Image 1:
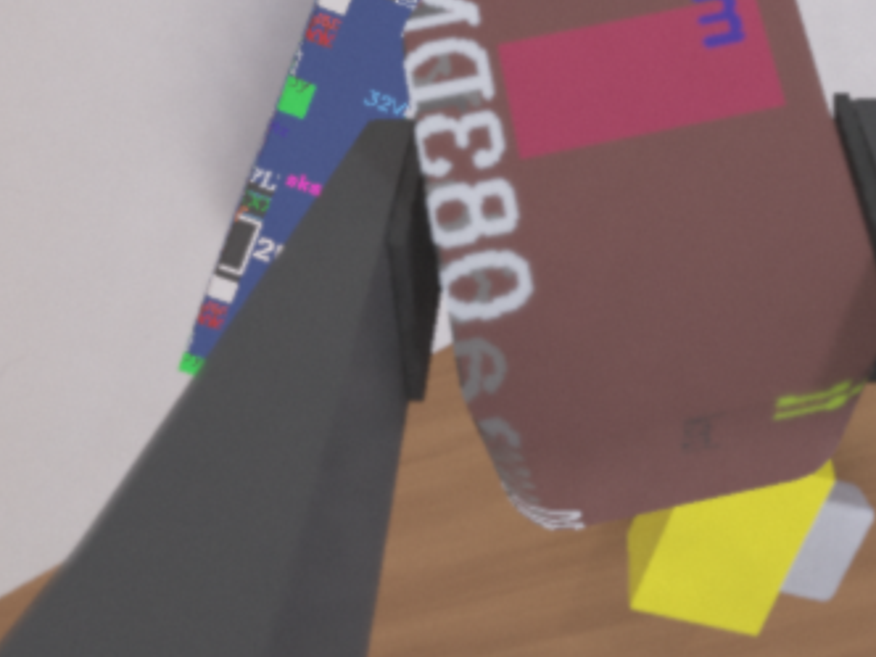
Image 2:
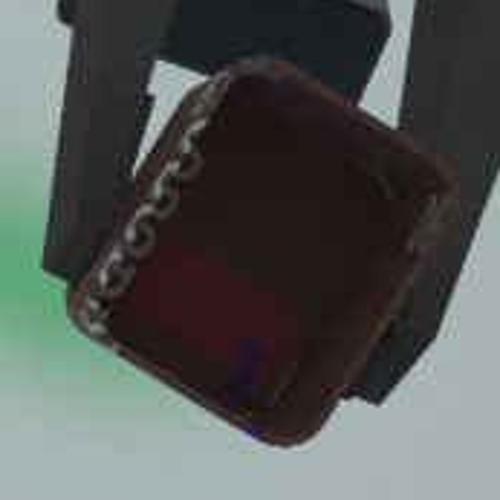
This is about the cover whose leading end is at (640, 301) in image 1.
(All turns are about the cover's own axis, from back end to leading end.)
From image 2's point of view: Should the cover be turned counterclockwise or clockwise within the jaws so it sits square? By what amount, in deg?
counterclockwise, 10°
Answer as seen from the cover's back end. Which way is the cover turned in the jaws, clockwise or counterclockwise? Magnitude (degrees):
counterclockwise, 10°
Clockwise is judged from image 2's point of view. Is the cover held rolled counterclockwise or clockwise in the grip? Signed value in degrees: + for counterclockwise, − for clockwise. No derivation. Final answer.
-10
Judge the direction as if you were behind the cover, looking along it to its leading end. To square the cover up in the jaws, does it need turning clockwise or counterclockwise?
clockwise
